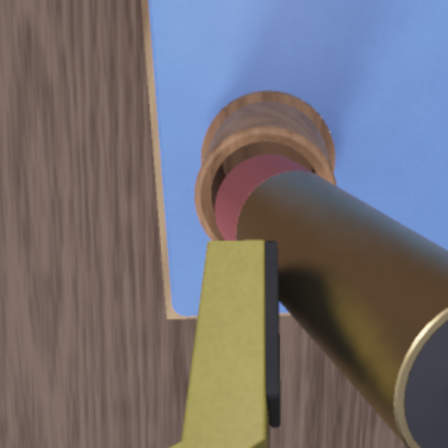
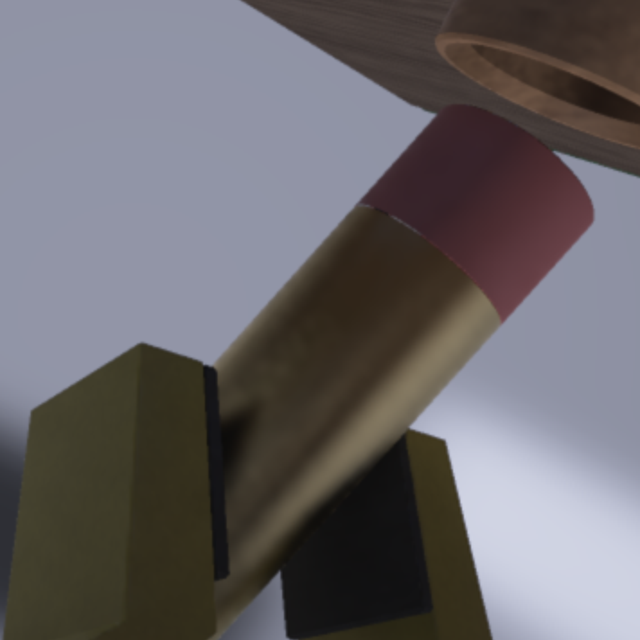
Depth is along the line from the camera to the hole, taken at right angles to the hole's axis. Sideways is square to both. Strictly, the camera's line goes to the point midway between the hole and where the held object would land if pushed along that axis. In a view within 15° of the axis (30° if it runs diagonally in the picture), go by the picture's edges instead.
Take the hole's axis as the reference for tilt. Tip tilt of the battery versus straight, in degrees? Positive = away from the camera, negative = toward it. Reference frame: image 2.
+14°
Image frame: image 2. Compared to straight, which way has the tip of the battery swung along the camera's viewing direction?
Away from the camera
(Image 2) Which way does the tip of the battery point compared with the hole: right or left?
Right
